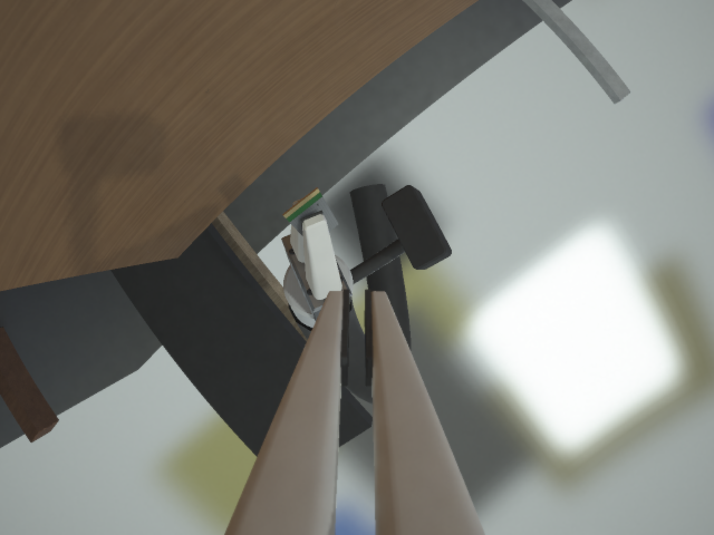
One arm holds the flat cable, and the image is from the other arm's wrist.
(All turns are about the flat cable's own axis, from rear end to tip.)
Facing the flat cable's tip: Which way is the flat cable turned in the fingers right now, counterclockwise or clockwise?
counterclockwise
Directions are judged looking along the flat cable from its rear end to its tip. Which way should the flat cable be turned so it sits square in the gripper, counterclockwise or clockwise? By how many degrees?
counterclockwise, 13 degrees
